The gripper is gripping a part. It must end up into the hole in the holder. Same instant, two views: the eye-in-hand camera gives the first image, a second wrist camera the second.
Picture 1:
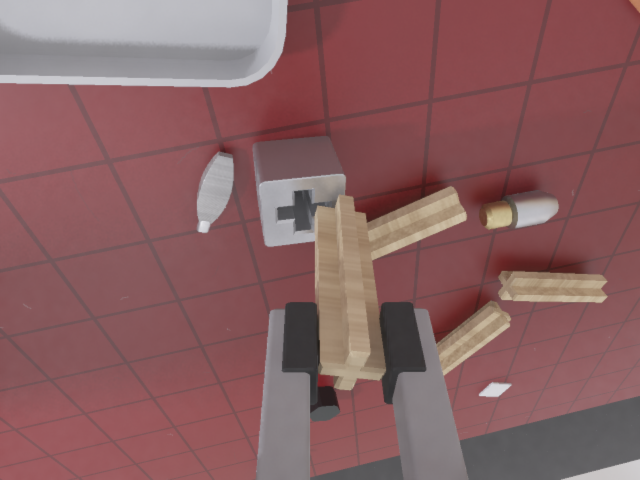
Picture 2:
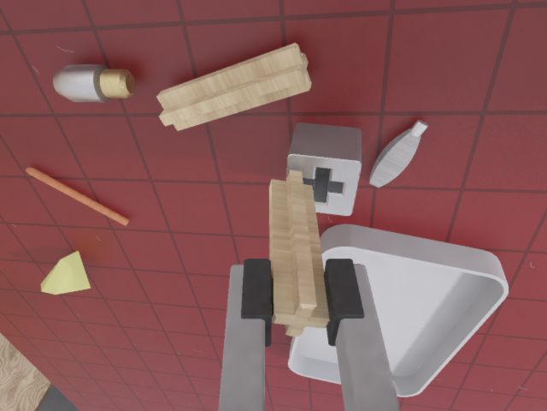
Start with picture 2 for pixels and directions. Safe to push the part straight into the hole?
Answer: Not yet. Tilt the part's tail end 10 deg left, pivoting on its leading end. Turn it 12 deg counterclockwise, as seen from its tail end. Shift the part 0.014 m right. Then slide it straight in.

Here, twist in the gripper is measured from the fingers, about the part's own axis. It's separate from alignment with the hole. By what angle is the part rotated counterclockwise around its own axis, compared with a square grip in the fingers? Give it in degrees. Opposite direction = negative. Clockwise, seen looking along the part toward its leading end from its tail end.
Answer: -12
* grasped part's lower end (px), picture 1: (339, 213)
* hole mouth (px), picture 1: (303, 212)
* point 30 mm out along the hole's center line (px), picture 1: (318, 265)
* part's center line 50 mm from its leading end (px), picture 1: (347, 311)
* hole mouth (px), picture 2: (321, 187)
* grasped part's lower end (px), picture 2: (290, 185)
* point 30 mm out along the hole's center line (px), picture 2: (315, 231)
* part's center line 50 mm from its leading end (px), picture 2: (296, 269)
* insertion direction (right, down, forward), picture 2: [0.17, -0.66, 0.74]
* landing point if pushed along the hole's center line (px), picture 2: (291, 182)
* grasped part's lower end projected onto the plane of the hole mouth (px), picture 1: (338, 209)
